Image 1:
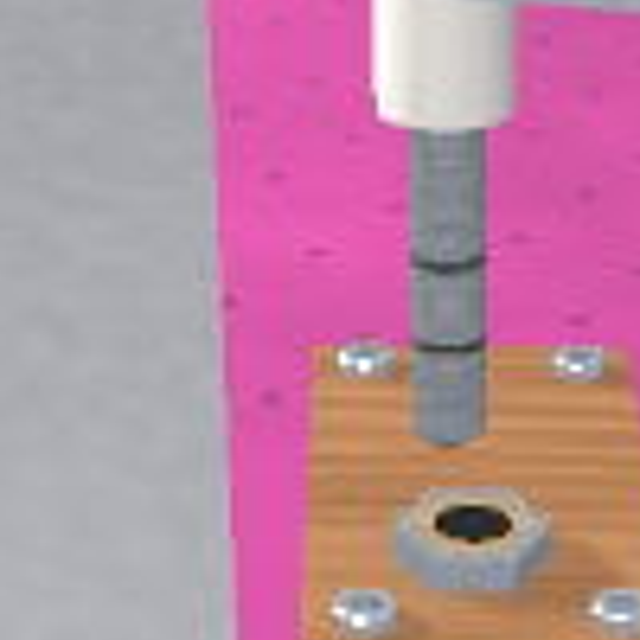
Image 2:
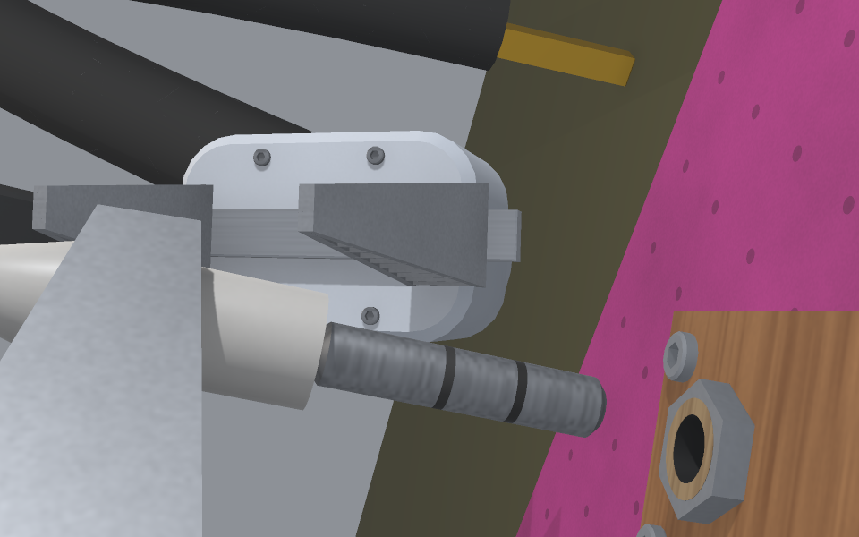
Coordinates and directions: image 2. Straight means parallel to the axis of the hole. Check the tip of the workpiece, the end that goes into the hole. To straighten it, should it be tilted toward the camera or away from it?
Toward the camera
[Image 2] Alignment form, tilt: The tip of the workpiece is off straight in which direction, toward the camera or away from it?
The tip is off straight by 2° away from the camera.
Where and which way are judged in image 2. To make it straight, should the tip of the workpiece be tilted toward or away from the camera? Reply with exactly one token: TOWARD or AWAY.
TOWARD
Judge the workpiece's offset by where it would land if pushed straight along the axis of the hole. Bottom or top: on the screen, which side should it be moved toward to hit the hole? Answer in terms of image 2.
bottom
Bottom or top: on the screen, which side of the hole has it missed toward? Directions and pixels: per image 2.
top
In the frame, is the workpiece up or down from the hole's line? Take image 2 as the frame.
It's up from the line in the frame.
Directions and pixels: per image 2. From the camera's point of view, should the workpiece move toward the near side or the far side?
Toward the near side.
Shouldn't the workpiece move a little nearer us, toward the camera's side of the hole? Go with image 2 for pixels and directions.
Yes
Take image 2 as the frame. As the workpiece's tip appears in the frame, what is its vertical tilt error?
Tip tilted down
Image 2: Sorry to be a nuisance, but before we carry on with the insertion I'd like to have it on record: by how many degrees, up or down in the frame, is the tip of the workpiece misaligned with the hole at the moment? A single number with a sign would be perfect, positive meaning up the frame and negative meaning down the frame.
-2°
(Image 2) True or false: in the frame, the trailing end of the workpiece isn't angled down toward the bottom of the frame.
True
